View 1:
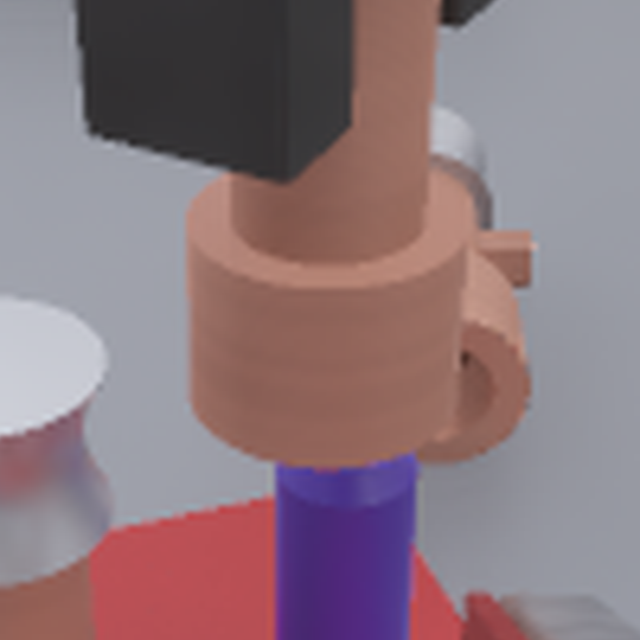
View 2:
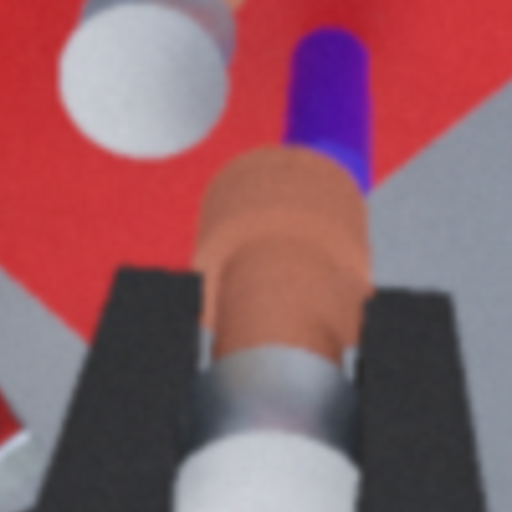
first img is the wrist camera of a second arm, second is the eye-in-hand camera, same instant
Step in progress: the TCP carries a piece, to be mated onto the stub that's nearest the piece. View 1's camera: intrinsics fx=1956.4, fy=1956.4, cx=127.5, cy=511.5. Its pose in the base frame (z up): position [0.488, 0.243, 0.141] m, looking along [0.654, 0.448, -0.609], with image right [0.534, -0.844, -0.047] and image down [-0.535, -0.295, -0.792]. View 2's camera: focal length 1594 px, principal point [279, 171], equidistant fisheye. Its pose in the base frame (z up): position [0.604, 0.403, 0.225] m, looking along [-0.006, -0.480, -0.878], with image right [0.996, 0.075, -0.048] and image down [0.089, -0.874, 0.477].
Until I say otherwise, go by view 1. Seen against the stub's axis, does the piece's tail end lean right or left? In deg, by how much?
right, 0.6°
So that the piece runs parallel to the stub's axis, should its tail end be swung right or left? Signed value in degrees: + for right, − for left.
-0.6
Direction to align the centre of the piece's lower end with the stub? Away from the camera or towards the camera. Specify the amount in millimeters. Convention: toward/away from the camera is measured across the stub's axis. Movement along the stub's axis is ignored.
away, 4.4 mm
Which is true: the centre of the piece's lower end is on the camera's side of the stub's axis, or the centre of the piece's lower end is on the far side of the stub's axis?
camera's side
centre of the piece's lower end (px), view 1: [322, 394]
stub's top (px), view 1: [347, 445]
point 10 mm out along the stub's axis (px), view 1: [349, 344]
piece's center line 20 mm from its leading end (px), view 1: [328, 166]
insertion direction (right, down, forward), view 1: [0.05, 0.79, 0.61]
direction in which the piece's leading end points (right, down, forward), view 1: [0.03, 0.80, 0.60]
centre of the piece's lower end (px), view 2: [283, 218]
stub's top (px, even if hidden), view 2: [324, 190]
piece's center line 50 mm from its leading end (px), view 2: [271, 474]
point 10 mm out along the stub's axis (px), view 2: [322, 229]
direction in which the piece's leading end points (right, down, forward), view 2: [0.03, -0.48, 0.88]
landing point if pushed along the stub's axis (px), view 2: [286, 187]
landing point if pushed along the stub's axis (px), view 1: [320, 475]
